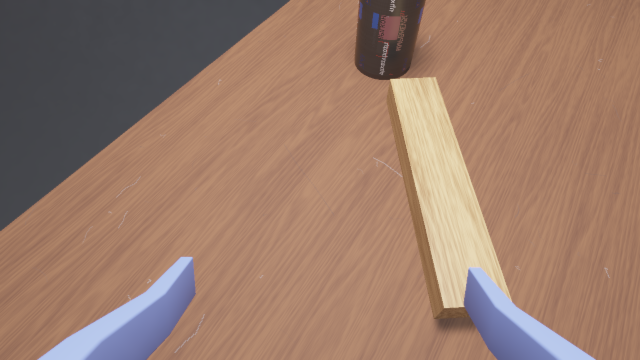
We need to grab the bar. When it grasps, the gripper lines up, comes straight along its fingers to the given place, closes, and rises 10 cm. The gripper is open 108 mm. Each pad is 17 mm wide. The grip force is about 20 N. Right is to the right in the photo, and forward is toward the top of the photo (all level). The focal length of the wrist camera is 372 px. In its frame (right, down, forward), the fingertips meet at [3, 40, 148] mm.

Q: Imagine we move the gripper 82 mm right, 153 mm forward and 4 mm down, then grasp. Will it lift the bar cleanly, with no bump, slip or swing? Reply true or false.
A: false

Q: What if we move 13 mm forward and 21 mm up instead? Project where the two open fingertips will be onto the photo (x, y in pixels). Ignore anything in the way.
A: [185, 224] and [475, 234]

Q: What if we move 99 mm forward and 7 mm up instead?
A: [225, 92] and [428, 97]
